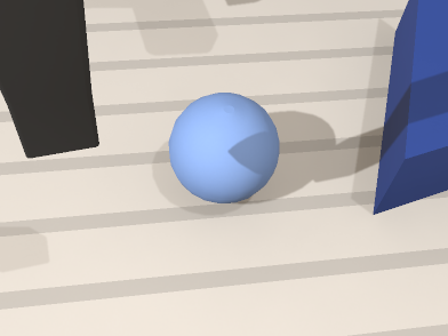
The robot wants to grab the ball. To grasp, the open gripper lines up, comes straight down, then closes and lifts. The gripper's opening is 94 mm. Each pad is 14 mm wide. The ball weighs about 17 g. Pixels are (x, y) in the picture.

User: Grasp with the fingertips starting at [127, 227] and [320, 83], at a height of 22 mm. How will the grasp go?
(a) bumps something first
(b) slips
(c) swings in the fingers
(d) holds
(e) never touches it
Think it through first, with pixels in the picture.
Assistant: Way in: clear.
The fingers overlap it by 16 mm from their tips.
Width at the pads: 36 mm
Once gripped, the pads press on it about 10° from head-on.
Weight: about 17 g
Center of mass: [223, 148], 4 mm horizontally from the middle of where it's gripped
The pads can hold that.
Answer: d
